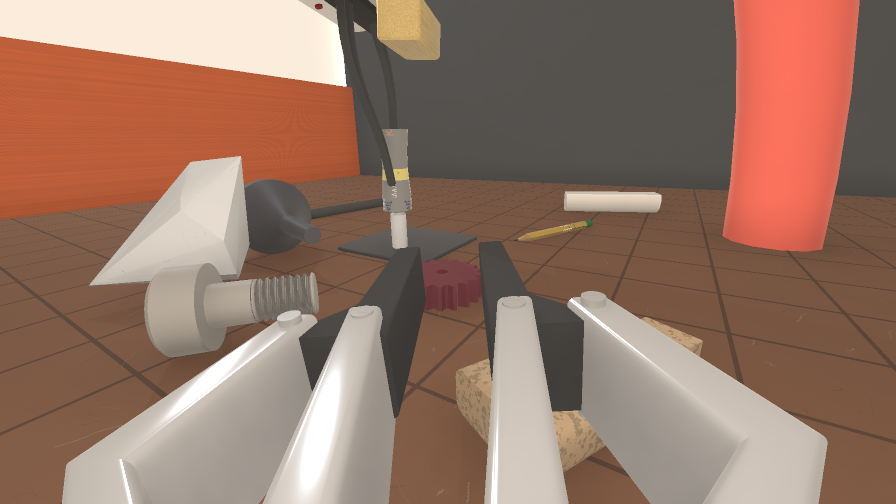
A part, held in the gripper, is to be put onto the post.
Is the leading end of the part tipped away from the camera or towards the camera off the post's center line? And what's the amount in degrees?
0°
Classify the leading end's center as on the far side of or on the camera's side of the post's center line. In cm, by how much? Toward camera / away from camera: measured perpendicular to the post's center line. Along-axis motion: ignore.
Unclear from this view: probably between 1.10 cm to the camera's side and 0.70 cm to the far side. I'd look again from closer, or from another side.
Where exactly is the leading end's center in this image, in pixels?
[397, 209]
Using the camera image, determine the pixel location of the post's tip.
[397, 211]
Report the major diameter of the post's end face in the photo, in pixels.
11
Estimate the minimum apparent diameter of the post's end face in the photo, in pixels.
2
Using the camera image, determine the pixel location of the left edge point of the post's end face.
[392, 212]
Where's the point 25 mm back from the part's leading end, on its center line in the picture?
[395, 177]
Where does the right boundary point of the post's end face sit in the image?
[403, 211]
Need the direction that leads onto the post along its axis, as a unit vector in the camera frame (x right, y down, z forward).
[0.02, 0.95, 0.30]
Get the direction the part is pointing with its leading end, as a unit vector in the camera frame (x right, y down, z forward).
[0.02, 0.95, 0.30]
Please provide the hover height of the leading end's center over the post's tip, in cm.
0.17
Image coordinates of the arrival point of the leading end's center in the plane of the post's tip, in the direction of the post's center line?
[397, 211]
